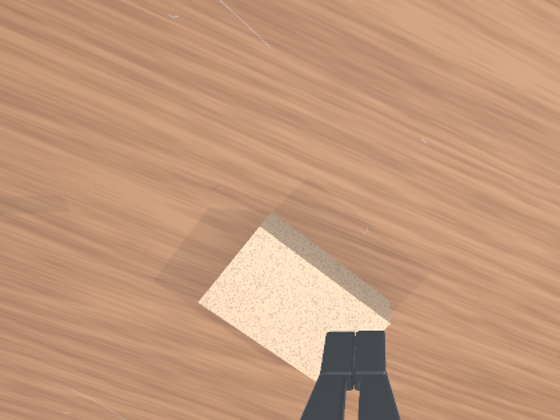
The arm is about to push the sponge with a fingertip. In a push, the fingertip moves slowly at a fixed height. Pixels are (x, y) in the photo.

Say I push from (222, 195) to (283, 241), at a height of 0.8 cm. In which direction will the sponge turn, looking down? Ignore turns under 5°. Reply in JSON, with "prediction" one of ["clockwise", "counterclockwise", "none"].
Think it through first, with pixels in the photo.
In the photo, it goes mostly right.
The center of mass is at (299, 301). Projected to the push's height, it's at (301, 296).
The push's line passes above the center of mass.
Pushing right, above the center of mass, turns it clockwise.
Answer: {"prediction": "clockwise"}
